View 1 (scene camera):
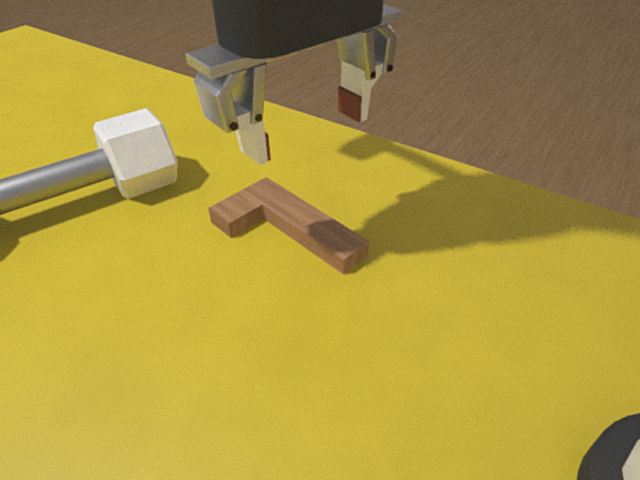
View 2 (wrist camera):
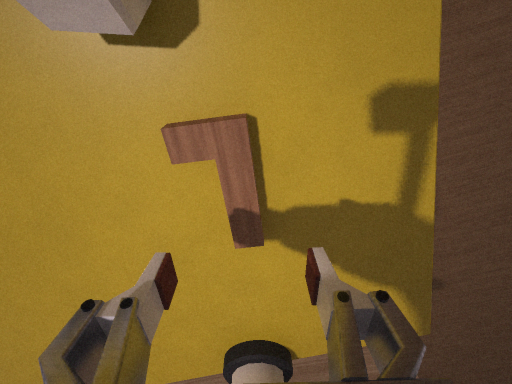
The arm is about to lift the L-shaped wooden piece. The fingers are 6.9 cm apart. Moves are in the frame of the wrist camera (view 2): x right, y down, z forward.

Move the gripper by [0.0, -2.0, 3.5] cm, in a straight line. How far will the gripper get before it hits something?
All the way
